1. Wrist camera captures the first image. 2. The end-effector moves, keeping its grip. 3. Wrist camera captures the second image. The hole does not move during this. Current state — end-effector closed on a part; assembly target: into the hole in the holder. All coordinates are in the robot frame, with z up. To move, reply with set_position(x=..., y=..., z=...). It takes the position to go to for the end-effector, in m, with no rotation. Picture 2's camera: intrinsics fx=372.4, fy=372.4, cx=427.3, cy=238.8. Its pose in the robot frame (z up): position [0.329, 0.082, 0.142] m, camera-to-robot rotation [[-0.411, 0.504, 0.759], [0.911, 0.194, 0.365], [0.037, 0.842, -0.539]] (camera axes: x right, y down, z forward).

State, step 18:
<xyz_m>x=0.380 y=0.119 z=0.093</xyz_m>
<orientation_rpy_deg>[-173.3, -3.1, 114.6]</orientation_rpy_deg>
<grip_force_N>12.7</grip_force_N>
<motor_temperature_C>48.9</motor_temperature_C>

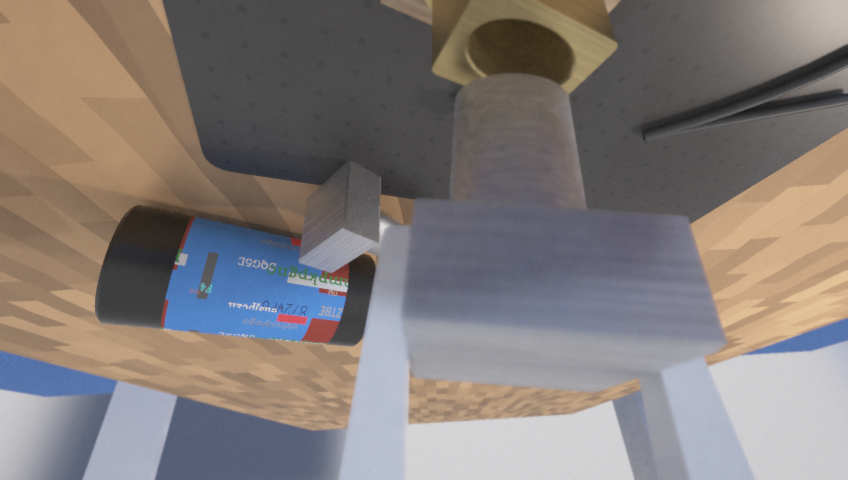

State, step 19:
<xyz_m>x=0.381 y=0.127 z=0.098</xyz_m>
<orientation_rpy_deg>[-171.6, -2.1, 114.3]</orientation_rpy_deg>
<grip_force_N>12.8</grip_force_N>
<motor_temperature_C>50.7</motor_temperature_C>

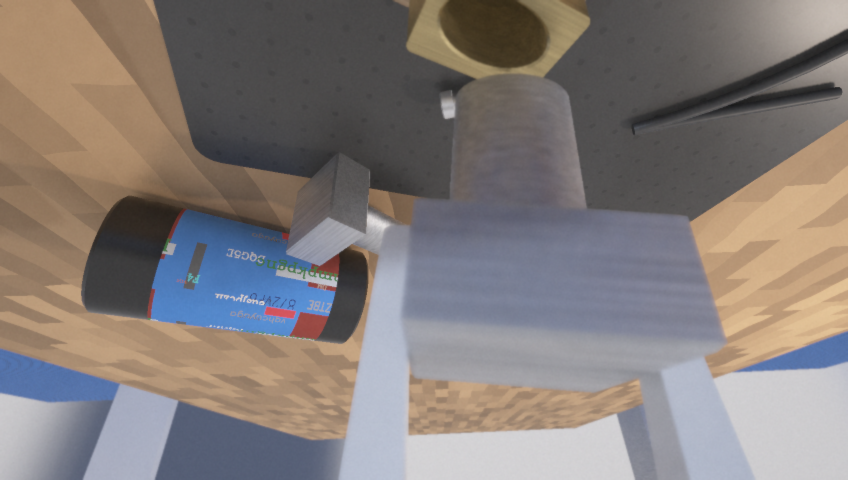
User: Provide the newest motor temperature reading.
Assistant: 50.7 C
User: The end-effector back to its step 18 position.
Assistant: set_position(x=0.380, y=0.119, z=0.093)
